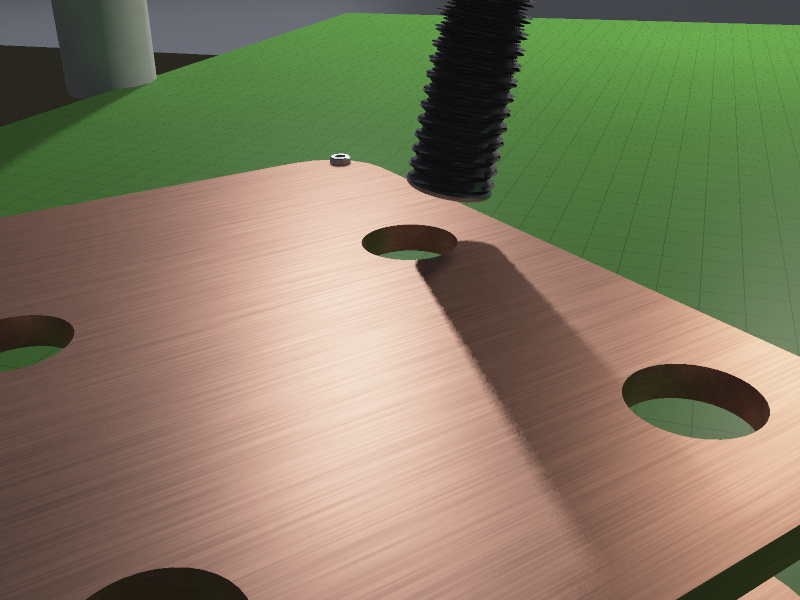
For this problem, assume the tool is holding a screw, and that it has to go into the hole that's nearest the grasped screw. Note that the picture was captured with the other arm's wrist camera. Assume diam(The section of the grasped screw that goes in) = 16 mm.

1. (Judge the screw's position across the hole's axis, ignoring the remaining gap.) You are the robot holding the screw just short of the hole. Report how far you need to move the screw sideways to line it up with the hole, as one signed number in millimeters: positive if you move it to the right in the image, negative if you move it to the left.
-6.9 mm

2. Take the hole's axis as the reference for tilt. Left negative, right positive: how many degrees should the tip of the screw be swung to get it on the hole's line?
11°

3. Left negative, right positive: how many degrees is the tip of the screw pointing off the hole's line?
-11°

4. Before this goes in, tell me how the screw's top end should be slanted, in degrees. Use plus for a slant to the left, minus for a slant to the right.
+11°

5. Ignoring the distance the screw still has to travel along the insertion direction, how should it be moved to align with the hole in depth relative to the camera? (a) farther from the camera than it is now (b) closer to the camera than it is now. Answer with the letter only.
b

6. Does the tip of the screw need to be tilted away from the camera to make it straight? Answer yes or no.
yes
